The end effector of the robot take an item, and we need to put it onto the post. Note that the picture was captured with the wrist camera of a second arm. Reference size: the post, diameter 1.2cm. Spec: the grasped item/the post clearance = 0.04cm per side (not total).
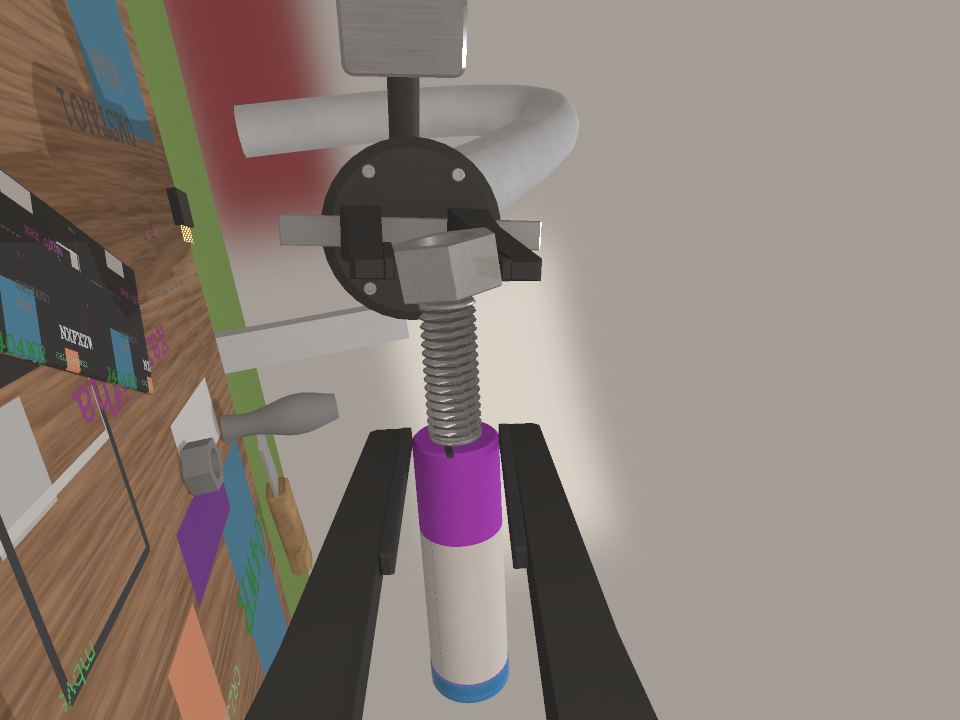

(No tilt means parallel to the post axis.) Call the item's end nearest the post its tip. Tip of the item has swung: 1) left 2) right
2
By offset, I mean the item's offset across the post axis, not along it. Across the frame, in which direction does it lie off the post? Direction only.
right
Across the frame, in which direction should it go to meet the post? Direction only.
left
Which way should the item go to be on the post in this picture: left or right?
left
